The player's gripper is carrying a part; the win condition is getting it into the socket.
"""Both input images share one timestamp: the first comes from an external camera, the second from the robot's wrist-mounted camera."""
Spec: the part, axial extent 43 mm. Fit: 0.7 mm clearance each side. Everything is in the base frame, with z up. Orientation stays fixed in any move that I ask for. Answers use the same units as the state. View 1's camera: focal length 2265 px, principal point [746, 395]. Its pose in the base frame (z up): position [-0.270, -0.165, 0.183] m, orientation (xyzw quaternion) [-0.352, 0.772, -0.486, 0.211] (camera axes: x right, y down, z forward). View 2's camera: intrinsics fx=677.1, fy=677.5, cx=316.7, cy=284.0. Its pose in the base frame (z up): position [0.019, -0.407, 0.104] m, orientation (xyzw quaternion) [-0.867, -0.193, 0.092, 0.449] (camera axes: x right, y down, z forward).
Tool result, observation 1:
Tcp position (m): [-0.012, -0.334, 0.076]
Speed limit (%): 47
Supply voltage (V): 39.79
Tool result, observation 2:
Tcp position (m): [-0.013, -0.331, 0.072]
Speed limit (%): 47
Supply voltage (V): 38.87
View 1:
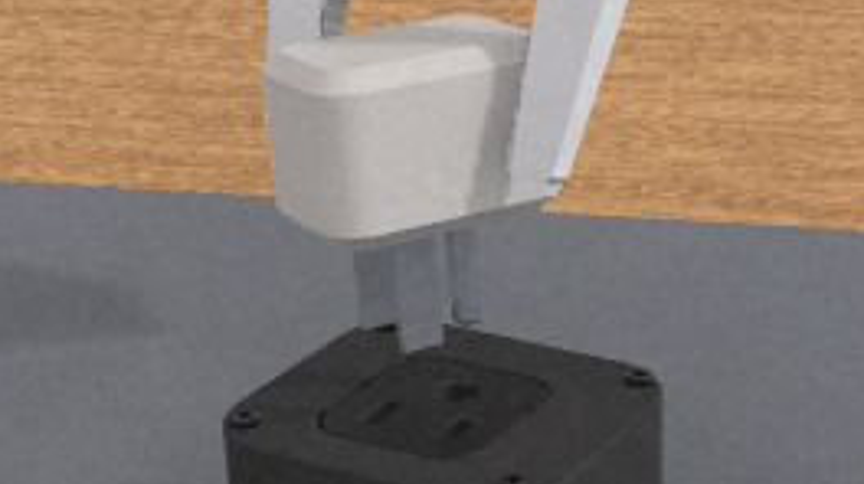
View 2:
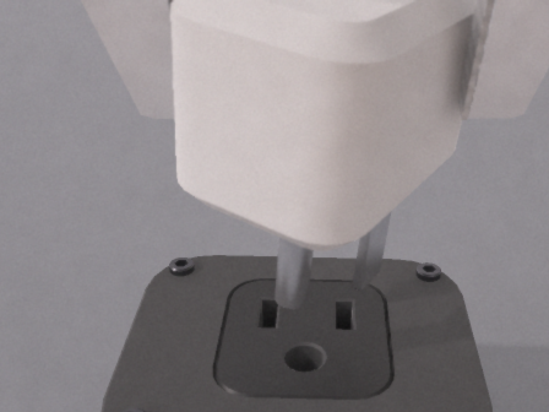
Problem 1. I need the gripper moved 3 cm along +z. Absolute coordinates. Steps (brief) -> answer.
Now at [-0.013, -0.331, 0.072]
Move by [0.000, 0.000, 0.030]
x: -0.013 + 0.000 = -0.013
y: -0.331 + 0.000 = -0.331
z: 0.072 + 0.030 = 0.102
Answer: [-0.013, -0.331, 0.102]
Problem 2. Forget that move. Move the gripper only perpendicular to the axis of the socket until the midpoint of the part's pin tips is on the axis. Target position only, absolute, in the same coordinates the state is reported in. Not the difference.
[-0.015, -0.330, 0.072]
